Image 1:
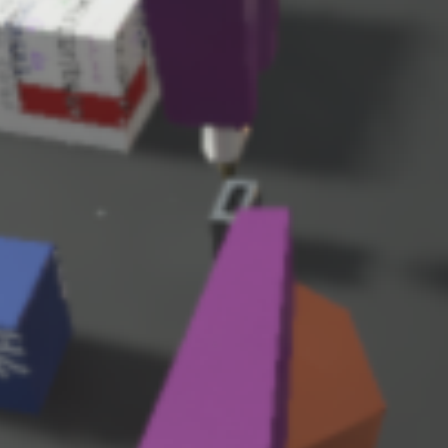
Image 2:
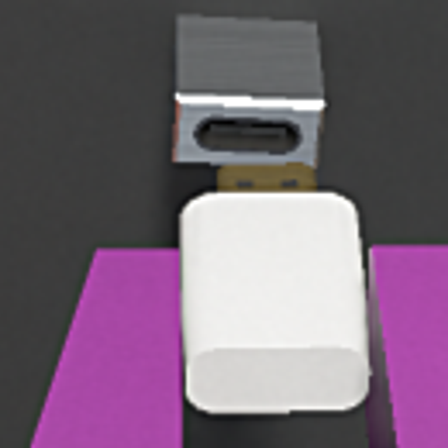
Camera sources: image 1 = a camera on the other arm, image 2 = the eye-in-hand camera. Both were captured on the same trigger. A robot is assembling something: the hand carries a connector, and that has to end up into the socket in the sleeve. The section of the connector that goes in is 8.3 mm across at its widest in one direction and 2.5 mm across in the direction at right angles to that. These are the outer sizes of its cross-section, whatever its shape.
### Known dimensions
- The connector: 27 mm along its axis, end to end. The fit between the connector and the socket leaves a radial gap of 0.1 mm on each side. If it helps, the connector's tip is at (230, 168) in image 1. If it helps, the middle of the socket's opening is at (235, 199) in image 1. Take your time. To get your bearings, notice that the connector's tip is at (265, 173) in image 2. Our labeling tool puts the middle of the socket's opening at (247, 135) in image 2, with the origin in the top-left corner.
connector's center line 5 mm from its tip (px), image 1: (229, 149)
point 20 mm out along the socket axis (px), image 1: (229, 122)
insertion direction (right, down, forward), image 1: [-0.02, 0.81, 0.58]
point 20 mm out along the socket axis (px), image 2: (254, 275)
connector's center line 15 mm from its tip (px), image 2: (271, 282)
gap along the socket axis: 7 mm
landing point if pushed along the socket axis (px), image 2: (263, 126)
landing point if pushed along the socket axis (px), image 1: (232, 194)

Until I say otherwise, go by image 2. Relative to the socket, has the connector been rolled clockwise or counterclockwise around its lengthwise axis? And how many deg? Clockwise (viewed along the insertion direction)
4° counterclockwise

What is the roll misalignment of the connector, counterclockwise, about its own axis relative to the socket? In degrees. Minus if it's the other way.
4

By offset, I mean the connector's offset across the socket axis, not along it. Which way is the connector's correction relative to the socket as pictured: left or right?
Left
